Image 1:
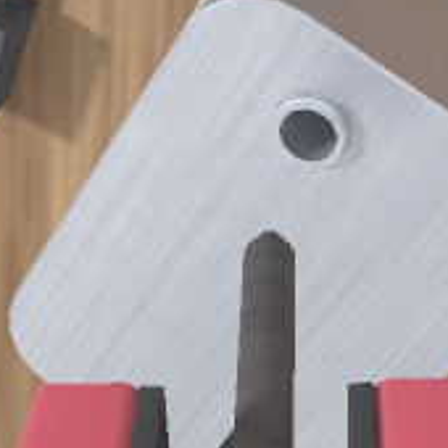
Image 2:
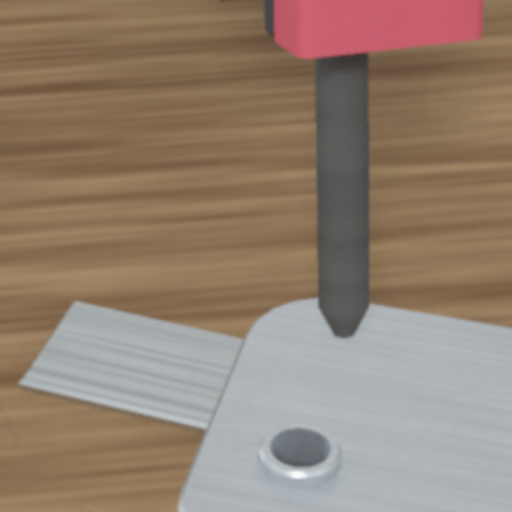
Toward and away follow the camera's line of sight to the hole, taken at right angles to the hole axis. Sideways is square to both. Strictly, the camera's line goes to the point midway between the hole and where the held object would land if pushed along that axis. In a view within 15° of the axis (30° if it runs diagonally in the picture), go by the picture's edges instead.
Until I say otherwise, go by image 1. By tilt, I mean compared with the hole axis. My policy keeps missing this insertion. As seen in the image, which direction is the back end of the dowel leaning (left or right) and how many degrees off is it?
Right, 15 degrees

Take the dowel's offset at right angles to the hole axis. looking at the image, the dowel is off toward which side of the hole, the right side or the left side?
the right side

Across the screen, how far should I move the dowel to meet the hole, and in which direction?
1.7 mm to the left

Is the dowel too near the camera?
No

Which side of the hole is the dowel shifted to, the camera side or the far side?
The far side, 3.8 mm.

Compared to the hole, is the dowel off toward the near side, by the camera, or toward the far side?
Toward the far side, 3.8 mm.
